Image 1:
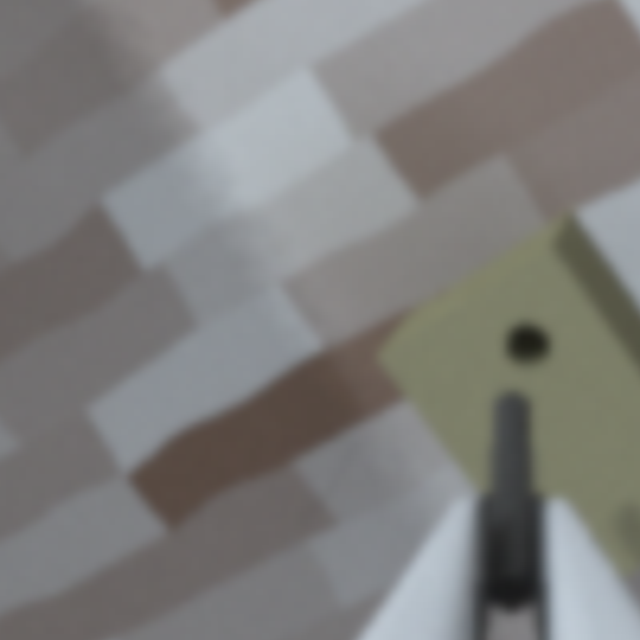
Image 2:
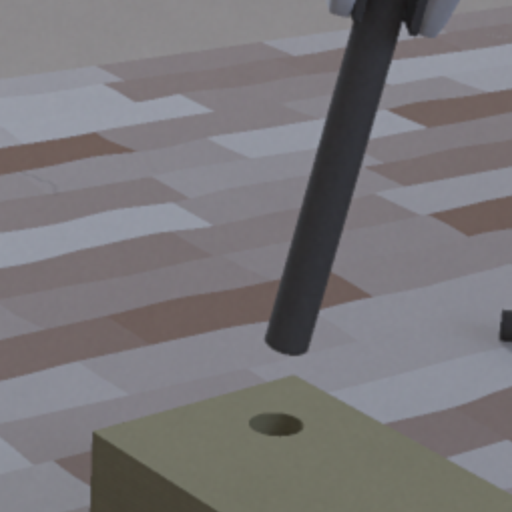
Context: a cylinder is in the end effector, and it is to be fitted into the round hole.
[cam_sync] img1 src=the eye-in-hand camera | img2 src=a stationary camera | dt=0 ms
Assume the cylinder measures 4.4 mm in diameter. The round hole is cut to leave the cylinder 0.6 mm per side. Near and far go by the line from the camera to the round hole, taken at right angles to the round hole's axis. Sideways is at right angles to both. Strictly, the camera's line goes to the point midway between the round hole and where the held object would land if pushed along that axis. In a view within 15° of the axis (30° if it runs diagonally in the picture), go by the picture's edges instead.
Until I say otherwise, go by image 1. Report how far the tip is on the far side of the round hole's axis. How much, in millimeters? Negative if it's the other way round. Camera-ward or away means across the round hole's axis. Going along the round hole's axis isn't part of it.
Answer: +3
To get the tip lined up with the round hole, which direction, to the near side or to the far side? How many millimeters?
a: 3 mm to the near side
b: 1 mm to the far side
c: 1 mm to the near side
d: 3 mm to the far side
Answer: a
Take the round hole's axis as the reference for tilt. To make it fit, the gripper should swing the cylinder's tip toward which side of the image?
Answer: Right
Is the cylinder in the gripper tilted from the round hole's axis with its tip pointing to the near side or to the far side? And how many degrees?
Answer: Far side, 5.3 degrees
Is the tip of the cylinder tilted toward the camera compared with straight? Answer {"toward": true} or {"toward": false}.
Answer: {"toward": false}
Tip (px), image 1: (512, 408)
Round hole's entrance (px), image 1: (528, 345)
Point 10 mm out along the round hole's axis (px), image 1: (511, 377)
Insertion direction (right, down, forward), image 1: [0.20, -0.30, 0.93]
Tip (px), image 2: (285, 347)
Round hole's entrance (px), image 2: (276, 424)
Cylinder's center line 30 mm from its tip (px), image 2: (368, 54)
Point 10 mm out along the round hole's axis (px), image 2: (282, 332)
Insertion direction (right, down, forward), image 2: [-0.06, 0.92, 0.39]
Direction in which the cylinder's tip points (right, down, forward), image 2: [-0.26, 0.90, 0.36]
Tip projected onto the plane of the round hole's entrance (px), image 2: (279, 440)
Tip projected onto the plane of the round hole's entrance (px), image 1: (528, 375)
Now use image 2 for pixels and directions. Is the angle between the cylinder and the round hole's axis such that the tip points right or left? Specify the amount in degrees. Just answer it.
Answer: Left, 11.2 degrees
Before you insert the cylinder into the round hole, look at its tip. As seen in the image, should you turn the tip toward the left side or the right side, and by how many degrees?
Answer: The right side, 11.2 degrees
